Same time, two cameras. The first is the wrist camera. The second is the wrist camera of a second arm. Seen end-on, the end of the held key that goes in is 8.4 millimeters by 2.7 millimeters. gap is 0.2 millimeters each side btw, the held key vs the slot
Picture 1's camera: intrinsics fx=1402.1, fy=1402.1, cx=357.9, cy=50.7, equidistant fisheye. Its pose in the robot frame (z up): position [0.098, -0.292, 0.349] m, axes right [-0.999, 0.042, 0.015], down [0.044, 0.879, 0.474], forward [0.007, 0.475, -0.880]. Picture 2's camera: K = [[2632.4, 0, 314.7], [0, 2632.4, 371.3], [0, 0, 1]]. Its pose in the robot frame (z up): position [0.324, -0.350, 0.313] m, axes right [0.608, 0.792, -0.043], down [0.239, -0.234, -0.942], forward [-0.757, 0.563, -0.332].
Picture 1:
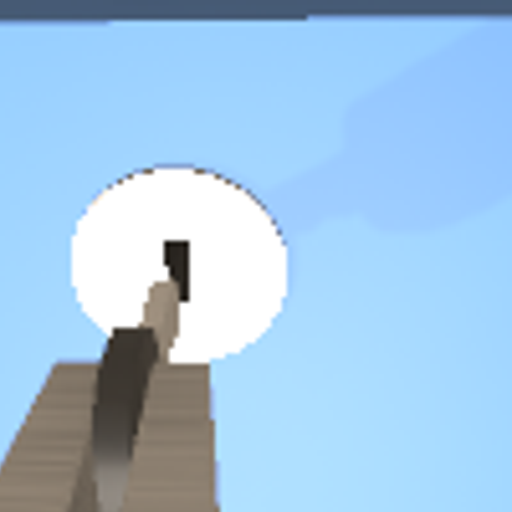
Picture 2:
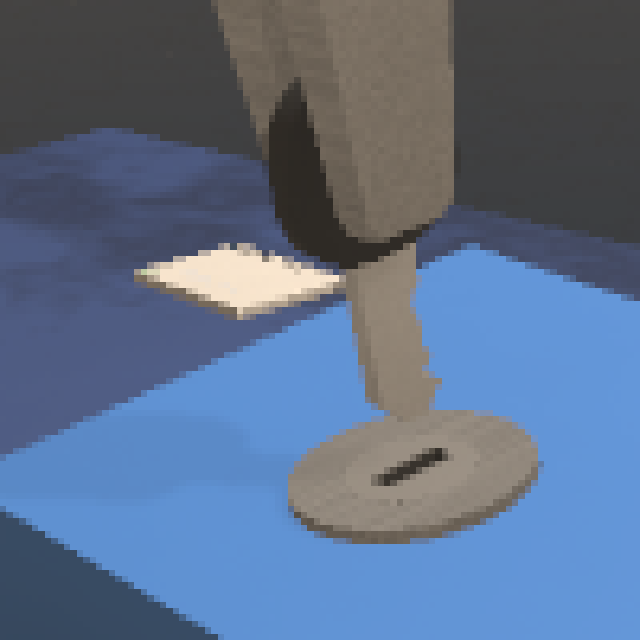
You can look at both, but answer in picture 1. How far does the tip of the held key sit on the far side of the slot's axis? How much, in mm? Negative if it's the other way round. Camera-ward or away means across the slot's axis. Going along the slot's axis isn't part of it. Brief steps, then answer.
Picture 1: leading end at [168, 299], slot at [178, 270]
Picture 2: leading end at [411, 414], slot at [411, 467]
Let g be the gap along the axis, d the offset away from picture 1's camera, and s the offset to the right in picture 1
s ≈ -0.4 mm
In picture 1 it looks 3.7 mm out along the axis: 0.48 g + 0.88 d = 3.7
In picture 2 it looks 5.5 mm out along the axis: 0.89 g + 0.15 d + 0.43 s = 5.5
Solving: g = 6.2 mm, d = 0.8 mm
Answer: 0.8
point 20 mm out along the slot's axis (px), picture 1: [159, 354]
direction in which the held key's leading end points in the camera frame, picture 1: [0.01, -0.30, 0.95]
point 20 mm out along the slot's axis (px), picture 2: [380, 295]
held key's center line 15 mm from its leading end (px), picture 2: [387, 286]
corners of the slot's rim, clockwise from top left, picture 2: [369, 480], [434, 447], [453, 455], [387, 488]
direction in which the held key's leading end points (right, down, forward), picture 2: [0.18, 0.88, 0.44]
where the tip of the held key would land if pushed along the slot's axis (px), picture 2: [420, 466]
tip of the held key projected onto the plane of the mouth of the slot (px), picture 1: [173, 275]
